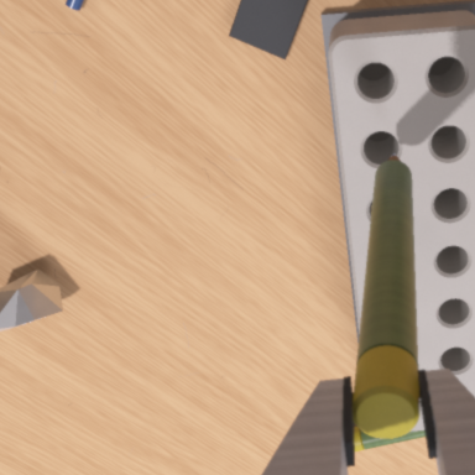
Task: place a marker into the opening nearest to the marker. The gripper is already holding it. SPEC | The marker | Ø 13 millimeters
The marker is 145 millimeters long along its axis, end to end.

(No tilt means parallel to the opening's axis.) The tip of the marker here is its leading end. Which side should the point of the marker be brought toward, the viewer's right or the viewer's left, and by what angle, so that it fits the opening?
The viewer's left, 4°
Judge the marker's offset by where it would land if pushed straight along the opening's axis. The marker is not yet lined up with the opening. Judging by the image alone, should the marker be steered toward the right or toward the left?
Toward the left
